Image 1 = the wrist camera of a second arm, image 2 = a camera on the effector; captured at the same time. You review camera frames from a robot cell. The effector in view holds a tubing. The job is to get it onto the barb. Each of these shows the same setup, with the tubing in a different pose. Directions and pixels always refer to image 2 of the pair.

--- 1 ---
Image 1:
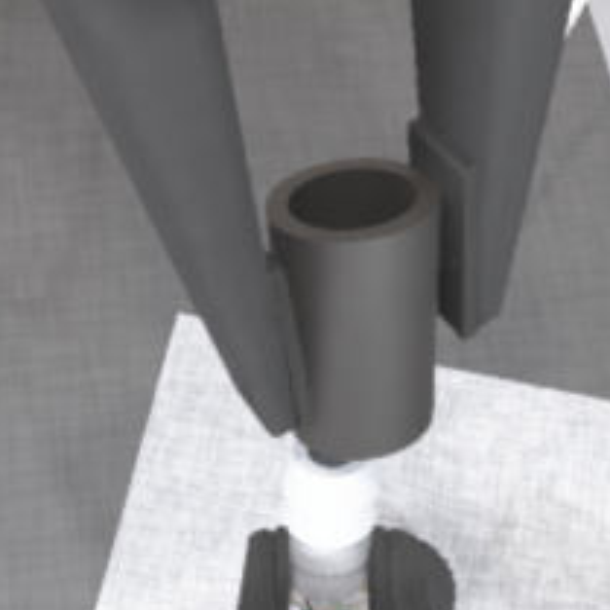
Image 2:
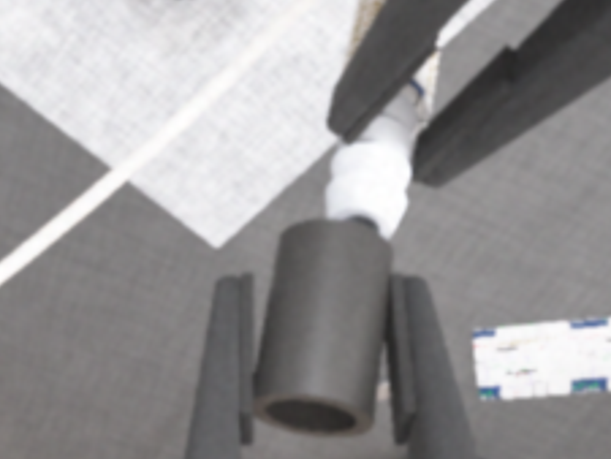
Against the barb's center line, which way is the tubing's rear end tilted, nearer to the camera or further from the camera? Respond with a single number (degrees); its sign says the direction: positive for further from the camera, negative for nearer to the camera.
6

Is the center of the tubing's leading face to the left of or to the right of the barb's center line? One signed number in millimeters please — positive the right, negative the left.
-3.4

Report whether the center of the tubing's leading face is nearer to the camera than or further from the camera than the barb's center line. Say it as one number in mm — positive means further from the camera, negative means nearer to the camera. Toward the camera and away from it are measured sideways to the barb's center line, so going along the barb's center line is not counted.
-1.4
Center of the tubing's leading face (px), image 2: [335, 248]

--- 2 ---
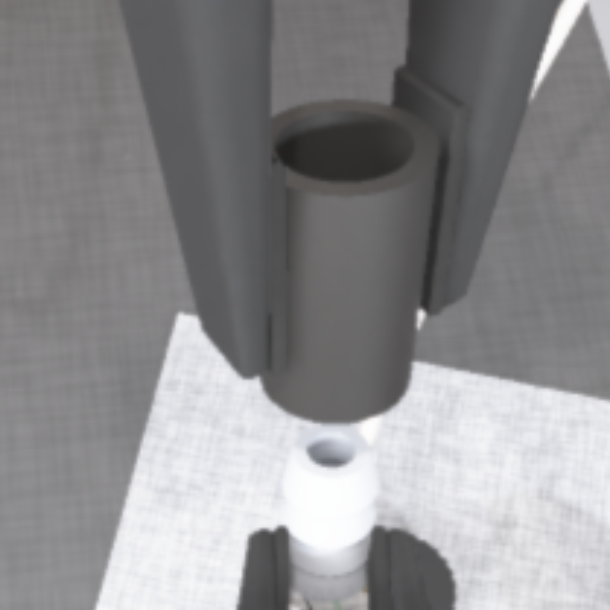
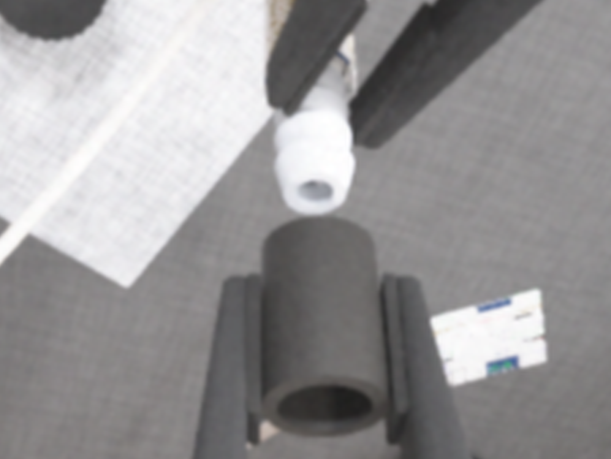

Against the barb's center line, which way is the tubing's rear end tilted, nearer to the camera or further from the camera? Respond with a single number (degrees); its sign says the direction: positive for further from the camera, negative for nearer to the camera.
0

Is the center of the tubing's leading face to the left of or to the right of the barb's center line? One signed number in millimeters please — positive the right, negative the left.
0.0

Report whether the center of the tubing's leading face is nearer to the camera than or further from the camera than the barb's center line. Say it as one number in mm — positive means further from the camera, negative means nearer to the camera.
0.0
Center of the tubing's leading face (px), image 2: [317, 252]
